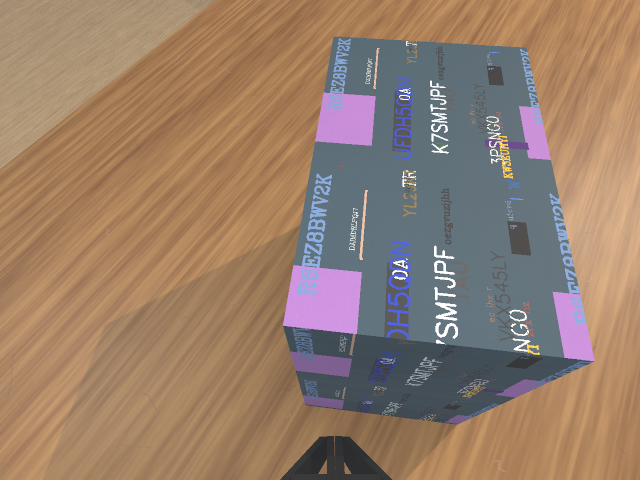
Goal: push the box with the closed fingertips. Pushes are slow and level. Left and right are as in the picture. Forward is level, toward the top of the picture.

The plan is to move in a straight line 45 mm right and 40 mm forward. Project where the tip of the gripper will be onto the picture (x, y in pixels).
[494, 284]

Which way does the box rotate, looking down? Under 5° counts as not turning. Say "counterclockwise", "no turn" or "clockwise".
counterclockwise

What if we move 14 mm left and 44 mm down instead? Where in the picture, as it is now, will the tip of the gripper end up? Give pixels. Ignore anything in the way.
[289, 457]
